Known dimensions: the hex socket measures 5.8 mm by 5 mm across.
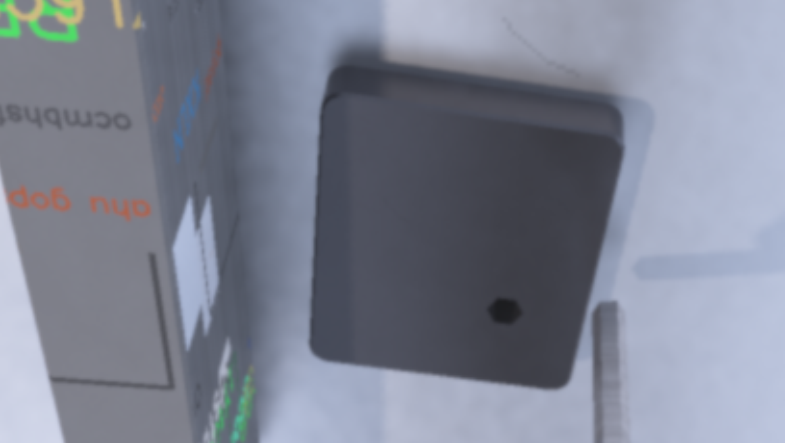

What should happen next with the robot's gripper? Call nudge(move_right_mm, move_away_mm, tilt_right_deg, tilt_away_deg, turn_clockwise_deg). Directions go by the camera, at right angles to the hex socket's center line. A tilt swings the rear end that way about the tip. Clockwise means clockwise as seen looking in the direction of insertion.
nudge(-16.0, 2.1, 0, 0, 10)

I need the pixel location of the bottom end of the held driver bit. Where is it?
(608, 311)

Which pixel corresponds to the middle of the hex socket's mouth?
(505, 311)

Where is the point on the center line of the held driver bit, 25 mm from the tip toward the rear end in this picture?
(611, 424)

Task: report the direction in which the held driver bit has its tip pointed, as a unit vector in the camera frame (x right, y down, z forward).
[0.03, -0.74, 0.67]

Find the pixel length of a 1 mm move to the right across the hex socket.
6.4

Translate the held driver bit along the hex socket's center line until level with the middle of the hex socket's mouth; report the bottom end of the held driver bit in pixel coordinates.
(608, 302)
